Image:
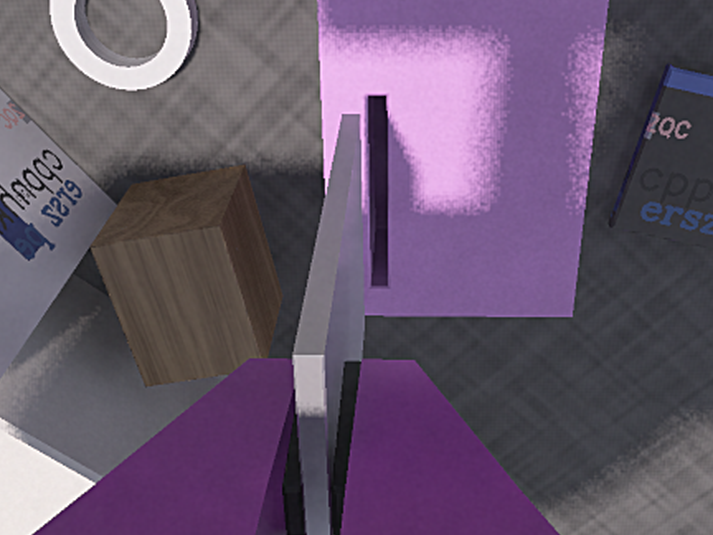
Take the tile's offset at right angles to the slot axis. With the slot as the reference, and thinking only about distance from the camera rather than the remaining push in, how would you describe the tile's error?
Closer to the camera than the target
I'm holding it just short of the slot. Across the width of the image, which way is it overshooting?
To the left.
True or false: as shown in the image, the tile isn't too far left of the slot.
False
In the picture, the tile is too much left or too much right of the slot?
Too much left
